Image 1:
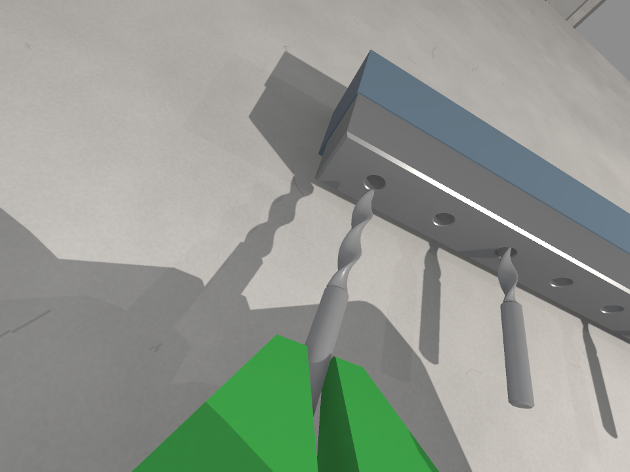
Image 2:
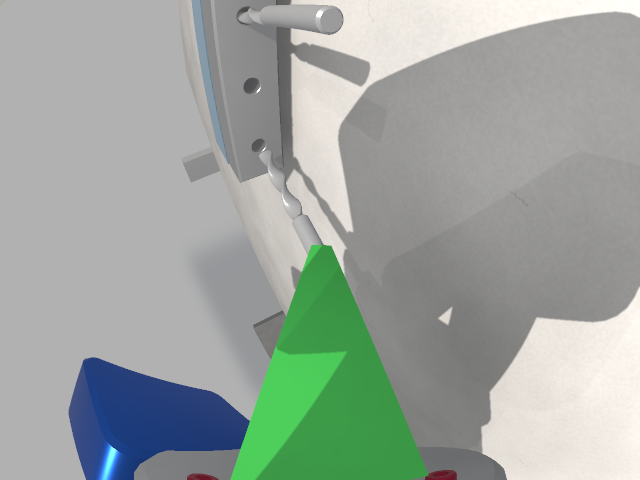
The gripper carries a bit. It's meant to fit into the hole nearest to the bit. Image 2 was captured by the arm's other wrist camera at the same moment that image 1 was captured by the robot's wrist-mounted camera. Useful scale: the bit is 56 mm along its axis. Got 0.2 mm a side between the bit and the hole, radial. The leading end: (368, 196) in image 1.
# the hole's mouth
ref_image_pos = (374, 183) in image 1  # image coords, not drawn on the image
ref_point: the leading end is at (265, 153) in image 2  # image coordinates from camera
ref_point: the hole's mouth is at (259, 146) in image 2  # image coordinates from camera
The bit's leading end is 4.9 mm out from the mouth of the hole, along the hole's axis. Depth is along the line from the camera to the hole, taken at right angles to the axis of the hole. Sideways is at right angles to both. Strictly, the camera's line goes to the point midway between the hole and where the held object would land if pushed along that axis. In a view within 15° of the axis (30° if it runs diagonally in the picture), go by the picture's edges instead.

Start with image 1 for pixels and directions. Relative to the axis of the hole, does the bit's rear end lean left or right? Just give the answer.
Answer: Left
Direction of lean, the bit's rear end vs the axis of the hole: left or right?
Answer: Left
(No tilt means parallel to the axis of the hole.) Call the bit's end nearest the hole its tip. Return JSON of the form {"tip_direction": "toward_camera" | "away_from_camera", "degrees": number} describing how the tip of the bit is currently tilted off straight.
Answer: {"tip_direction": "away_from_camera", "degrees": 7.6}
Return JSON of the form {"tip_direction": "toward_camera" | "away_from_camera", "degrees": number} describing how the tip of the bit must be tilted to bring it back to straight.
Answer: {"tip_direction": "toward_camera", "degrees": 7.6}
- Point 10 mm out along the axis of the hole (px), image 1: (368, 211)
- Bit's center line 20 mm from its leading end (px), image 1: (350, 251)
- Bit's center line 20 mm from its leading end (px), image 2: (285, 192)
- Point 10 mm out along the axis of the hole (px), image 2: (269, 159)
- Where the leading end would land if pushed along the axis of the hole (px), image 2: (260, 147)
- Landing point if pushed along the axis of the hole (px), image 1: (371, 182)
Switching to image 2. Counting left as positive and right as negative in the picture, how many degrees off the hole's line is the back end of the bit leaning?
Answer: 7.7°
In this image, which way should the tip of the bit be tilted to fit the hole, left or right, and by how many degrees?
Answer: Left, 7.7 degrees
